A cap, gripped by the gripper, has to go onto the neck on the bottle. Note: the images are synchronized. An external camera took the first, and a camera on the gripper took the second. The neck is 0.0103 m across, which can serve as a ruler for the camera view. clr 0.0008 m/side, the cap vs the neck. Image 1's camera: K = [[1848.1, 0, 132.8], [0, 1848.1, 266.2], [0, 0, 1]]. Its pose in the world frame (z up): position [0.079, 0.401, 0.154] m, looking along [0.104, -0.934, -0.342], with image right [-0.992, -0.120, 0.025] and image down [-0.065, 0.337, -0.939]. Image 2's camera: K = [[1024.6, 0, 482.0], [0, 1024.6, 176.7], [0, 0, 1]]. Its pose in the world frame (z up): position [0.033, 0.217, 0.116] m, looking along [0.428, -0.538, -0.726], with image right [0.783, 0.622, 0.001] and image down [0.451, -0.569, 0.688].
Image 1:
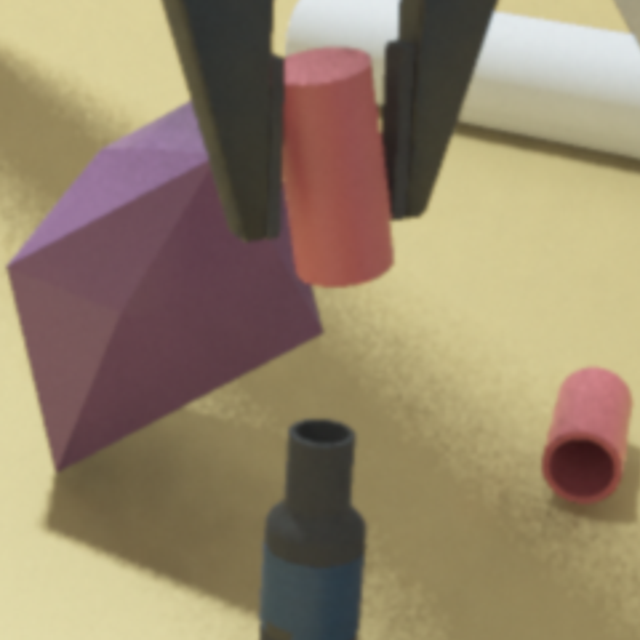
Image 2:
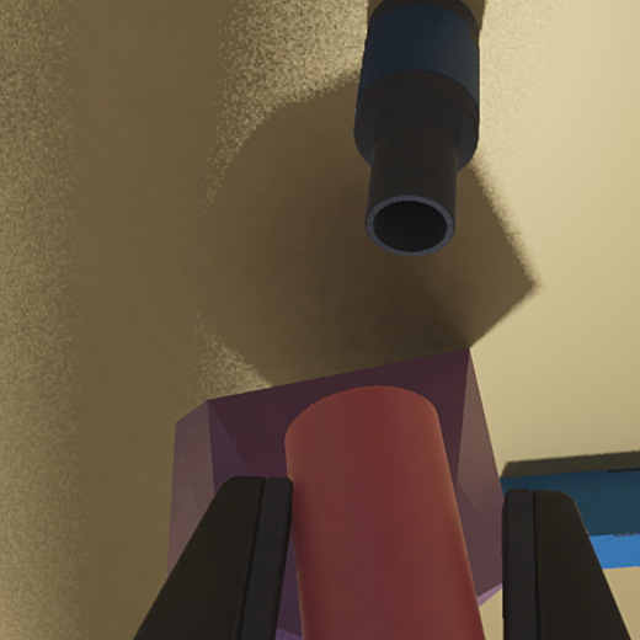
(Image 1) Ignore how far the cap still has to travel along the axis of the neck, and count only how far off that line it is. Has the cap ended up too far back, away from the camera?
Yes

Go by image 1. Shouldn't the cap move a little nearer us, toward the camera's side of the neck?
Yes

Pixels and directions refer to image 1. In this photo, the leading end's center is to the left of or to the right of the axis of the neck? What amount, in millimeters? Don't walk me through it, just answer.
right, 1.9 mm

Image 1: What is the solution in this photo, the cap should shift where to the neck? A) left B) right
A

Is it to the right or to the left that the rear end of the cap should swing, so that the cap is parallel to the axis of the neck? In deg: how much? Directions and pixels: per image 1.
right, 10°

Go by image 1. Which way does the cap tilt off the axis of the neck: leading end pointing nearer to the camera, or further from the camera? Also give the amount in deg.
further, 7°

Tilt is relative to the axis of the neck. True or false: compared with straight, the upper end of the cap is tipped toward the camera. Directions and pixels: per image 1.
True
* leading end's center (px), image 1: [345, 266]
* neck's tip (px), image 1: [322, 431]
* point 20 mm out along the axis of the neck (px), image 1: [330, 307]
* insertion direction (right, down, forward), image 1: [-0.03, 0.94, 0.34]
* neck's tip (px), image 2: [410, 226]
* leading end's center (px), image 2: [362, 429]
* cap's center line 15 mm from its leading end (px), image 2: [385, 581]
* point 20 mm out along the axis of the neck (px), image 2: [399, 374]
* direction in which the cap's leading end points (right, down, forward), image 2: [-0.21, -0.69, 0.70]
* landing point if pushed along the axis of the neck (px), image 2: [381, 234]
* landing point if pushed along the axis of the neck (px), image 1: [334, 424]
